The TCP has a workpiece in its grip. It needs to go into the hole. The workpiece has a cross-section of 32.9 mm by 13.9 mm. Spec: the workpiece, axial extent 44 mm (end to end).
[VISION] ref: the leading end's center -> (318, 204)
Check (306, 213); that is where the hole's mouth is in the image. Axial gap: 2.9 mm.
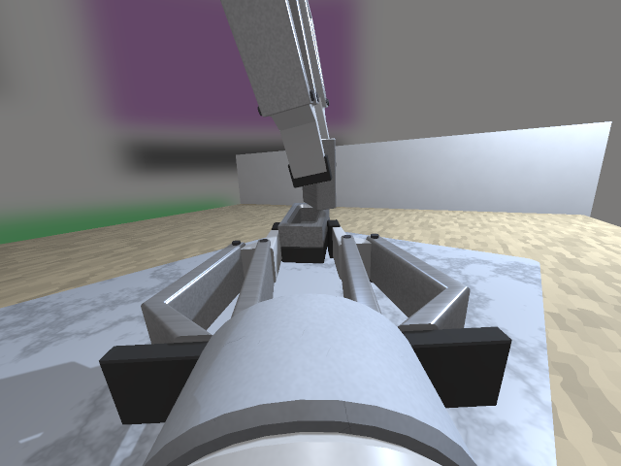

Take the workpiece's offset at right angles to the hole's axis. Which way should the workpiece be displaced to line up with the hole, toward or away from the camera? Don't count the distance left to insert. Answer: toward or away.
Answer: toward
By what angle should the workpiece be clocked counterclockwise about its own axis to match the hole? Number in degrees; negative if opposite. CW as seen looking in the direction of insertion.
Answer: -28
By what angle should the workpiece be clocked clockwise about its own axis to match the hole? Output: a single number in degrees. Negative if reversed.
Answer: 28
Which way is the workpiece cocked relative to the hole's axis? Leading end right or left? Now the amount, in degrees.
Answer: Left, 1°
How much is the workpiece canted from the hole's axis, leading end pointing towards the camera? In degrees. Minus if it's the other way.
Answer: 5
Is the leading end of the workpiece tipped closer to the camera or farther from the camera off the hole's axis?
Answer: Closer
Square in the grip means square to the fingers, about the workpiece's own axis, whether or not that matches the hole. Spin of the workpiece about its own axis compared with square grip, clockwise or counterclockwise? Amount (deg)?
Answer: Counterclockwise, 28°
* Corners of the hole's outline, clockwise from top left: (299, 205), (320, 204), (313, 222), (289, 222)
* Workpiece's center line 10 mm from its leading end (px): (318, 190)
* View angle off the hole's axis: 70°
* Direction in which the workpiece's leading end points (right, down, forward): [0.05, 0.94, 0.33]
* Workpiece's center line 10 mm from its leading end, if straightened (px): (317, 190)
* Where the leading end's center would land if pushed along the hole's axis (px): (318, 208)
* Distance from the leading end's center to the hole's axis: 1.2 cm
